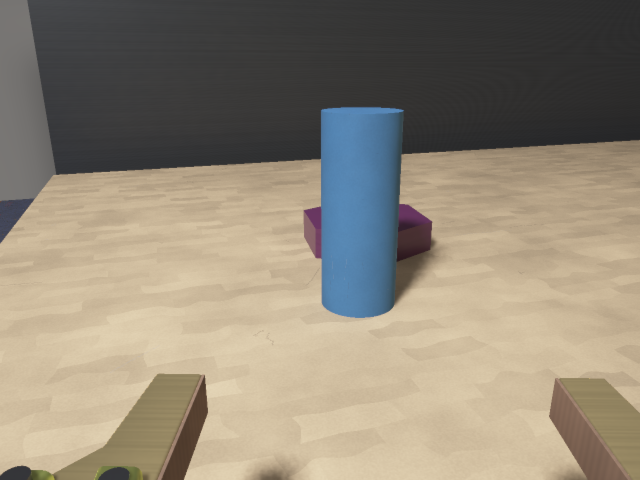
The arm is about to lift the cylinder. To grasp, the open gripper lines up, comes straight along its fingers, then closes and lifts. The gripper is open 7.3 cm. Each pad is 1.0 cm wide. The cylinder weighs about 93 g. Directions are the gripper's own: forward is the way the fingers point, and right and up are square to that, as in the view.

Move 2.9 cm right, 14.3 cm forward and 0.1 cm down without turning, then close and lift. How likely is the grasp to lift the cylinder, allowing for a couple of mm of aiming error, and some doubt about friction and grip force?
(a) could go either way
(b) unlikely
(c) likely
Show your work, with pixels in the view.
Open fingertips: (337, 216) and (492, 217)
Their height above the table: 4.6 cm
Way in: a finger hits the cylinder at (337, 232).
Answer: b
